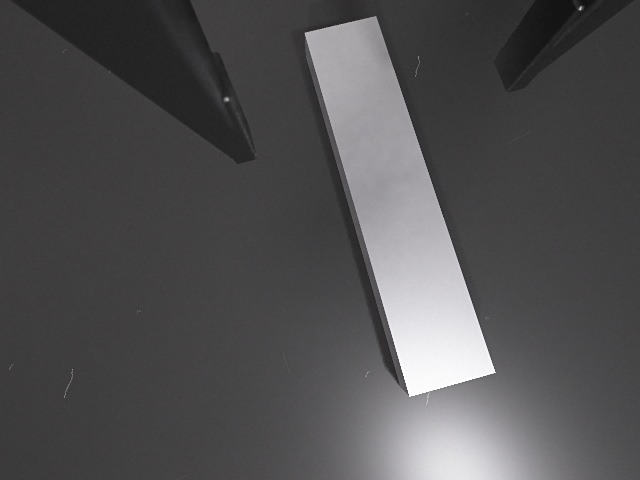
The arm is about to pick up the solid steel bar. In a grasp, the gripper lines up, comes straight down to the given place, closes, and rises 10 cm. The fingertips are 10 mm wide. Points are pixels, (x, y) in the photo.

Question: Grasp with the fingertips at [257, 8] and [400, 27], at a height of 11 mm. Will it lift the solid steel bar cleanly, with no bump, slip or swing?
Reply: No
